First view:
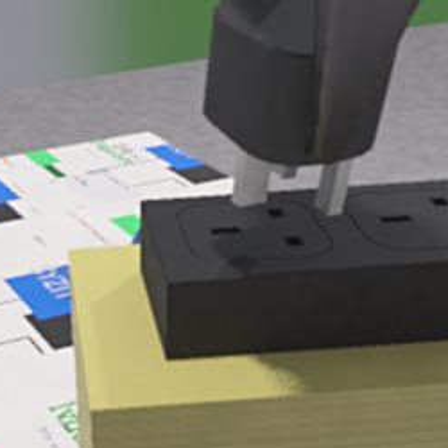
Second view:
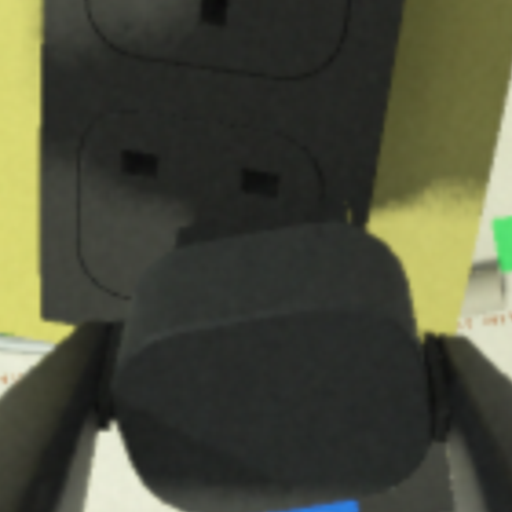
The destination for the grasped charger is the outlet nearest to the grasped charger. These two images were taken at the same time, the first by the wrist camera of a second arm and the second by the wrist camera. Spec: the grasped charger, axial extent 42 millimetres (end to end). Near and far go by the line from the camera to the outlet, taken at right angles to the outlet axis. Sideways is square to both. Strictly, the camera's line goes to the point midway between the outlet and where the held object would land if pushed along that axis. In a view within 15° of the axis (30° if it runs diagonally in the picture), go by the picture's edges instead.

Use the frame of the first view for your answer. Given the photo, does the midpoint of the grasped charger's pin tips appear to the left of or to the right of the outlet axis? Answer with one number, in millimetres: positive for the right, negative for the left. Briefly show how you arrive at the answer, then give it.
Leading end at (273, 198), outlet at (251, 228)
Gap along the axis ≈ 14.4 mm
Pushed straight in, it lands at (268, 251)
Its miss has a component of 18.5 px to the right
Scale that way ≈ 3.64 px/mm
Offset = 18.5 / 3.64 = 5.1 mm
Answer: 5.1

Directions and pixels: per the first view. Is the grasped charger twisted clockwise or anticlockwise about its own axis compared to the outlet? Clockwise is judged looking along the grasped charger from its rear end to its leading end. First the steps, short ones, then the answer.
Across its leading end, its midline runs from (234, 205) to (311, 191)
Matched to the outlet, that would run from (229, 198) to (316, 197)
So it's rolled about 18° anticlockwise
Answer: Anticlockwise

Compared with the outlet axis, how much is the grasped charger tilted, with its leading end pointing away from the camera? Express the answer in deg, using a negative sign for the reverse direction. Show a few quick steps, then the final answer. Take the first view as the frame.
Leading end at (273, 198)
30 mm back along its center line: (294, 77)
If it were straight, that would be at (284, 72)
The difference has a component of 3.4 px nearer to the camera
At about 1.03 px/mm, that's 3.4 / 1.03 = 3.3 mm
Its rear end leans asin(3.3 / 30) = 6° that way, so its leading end points further from the camera
Answer: 6

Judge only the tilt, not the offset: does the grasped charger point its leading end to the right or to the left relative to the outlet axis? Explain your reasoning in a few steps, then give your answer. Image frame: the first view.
Leading end at (273, 198)
30 mm back along its center line: (294, 77)
If it were straight, that would be at (284, 72)
The difference has a component of 10.0 px to the right
At about 4.27 px/mm, that's 10.0 / 4.27 = 2.3 mm
Its rear end leans asin(2.3 / 30) = 4° that way, so its leading end points to the left
Answer: Left

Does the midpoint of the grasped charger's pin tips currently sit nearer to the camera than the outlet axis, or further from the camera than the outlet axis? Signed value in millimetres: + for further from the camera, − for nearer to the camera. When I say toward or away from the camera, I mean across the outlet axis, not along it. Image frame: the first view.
-16.2

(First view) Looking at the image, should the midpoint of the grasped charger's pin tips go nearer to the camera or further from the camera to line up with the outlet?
Further
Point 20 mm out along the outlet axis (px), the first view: (257, 156)
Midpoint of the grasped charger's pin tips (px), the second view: (275, 271)
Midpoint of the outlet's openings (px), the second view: (194, 219)
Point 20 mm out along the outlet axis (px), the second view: (170, 276)
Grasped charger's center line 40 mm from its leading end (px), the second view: (273, 411)
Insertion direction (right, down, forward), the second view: [0.04, -0.47, 0.88]
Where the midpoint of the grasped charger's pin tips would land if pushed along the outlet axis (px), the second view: (286, 230)
